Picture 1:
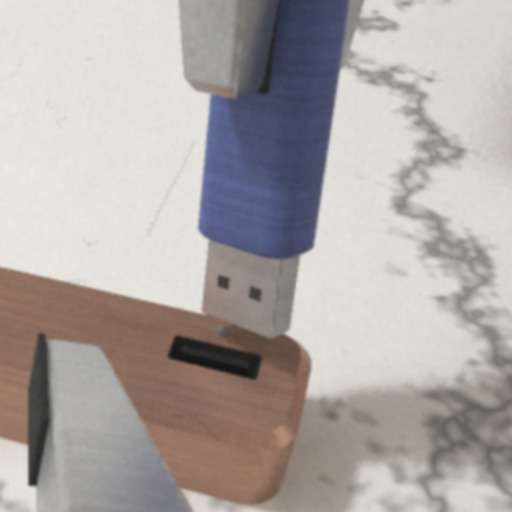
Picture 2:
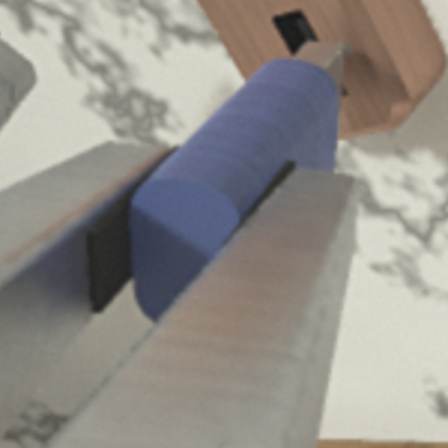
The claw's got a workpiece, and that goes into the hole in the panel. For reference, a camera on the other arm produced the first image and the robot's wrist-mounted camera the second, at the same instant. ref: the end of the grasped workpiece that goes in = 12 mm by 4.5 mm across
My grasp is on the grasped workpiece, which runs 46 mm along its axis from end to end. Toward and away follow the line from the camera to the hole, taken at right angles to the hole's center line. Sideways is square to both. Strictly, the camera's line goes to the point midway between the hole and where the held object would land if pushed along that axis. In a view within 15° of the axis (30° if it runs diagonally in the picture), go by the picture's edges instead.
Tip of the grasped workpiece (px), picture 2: (324, 88)
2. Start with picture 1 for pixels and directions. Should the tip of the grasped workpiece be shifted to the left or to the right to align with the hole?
Left
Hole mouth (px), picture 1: (214, 357)
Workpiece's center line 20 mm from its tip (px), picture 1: (261, 182)
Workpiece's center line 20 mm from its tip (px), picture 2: (275, 148)
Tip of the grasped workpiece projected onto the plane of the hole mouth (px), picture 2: (341, 70)
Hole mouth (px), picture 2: (309, 56)
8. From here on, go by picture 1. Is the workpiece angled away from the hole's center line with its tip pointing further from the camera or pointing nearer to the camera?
Nearer
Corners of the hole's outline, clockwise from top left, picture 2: (269, 17), (301, 8), (349, 95), (317, 102)
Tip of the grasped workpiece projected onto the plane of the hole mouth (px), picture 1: (239, 345)
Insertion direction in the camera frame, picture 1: [0.00, 0.73, 0.69]
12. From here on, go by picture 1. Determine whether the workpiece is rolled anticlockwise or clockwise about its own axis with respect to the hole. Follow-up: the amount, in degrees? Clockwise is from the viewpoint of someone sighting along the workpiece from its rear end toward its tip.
28° clockwise
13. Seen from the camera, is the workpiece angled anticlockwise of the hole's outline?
No
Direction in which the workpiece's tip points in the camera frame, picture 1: [-0.02, 0.91, 0.42]
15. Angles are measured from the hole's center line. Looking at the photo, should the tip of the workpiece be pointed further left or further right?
It should be pointed further left.
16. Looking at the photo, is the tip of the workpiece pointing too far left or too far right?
It's pointing too far right.
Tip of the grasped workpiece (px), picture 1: (244, 321)
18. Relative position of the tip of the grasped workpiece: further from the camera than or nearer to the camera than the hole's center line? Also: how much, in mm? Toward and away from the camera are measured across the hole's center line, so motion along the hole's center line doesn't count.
3 mm further
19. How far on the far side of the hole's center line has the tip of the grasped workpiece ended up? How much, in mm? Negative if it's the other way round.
3
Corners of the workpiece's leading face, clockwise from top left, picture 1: (200, 312), (219, 304), (290, 331), (271, 340)
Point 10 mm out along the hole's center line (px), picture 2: (269, 95)
